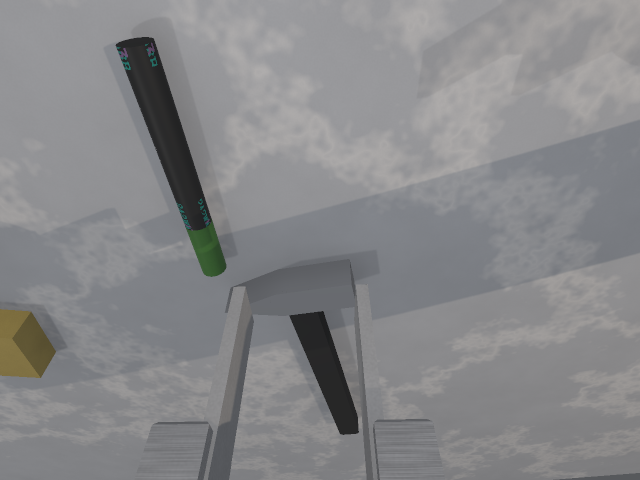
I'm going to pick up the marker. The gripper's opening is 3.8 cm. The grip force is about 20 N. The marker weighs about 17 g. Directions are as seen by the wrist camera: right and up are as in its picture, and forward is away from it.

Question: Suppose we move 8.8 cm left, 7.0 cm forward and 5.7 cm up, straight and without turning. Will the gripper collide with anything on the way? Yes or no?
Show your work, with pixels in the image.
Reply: Path of the gripper's tip: (302, 303) to (146, 178)
Height above the table: 10.0 cm to 1.0 cm
After 12.0 cm, a finger hits the marker at (191, 196).
Answer: Yes

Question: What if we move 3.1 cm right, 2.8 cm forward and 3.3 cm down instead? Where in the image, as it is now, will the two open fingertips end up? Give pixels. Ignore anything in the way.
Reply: (332, 368) and (419, 367)

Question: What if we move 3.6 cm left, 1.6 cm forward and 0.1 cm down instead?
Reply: (167, 300) and (260, 298)

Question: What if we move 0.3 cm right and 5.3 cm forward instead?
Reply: (274, 286) and (350, 285)
